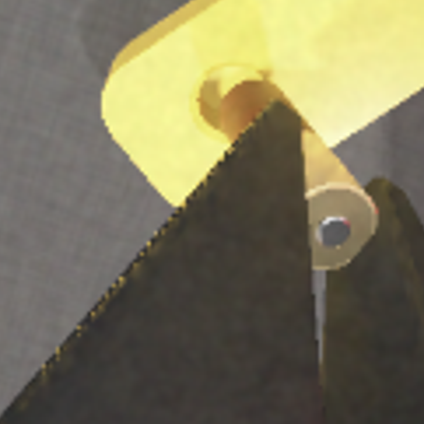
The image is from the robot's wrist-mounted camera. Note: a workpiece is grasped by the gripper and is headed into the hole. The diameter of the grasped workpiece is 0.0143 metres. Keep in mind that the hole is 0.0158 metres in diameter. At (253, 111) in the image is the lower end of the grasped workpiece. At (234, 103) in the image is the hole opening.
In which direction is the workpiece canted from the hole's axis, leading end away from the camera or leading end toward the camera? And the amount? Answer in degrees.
away, 2 degrees
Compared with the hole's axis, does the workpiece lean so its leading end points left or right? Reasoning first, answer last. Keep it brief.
Leading end at (253, 111)
50 mm back along its center line: (331, 229)
If it were straight, that would be at (275, 249)
The difference has a component of 58.8 px right
At about 6.99 px/mm, that's 58.8 / 6.99 = 8.4 mm
Its rear end leans asin(8.4 / 50) = 10° that way, so its leading end points left
So: left
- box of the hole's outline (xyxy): [197, 68, 271, 137]
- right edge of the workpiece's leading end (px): (287, 105)
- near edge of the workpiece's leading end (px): (249, 78)
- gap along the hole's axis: 7.9 mm
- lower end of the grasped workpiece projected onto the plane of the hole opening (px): (251, 96)
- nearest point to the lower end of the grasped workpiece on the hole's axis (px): (235, 119)
